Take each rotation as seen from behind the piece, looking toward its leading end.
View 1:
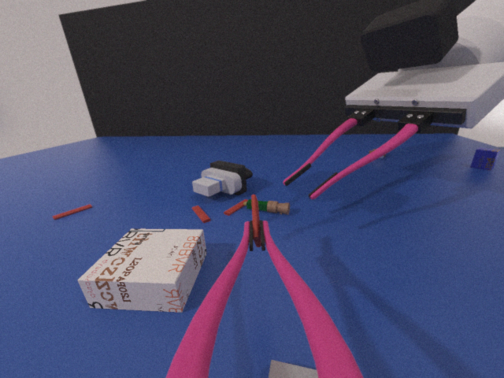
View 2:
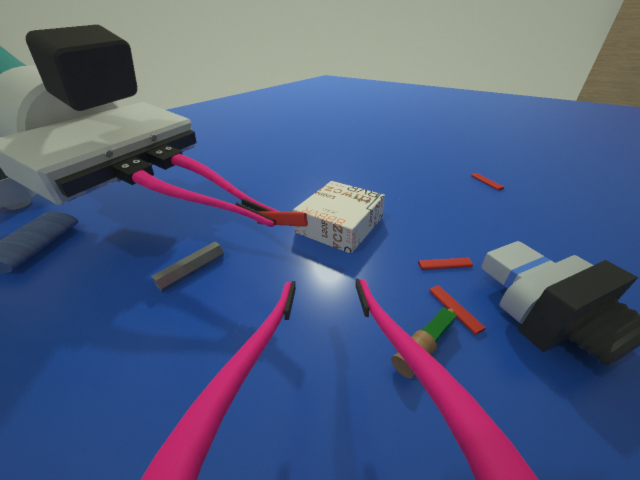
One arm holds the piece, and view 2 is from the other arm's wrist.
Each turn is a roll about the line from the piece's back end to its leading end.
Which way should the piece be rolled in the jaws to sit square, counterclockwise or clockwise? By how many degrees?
13° clockwise
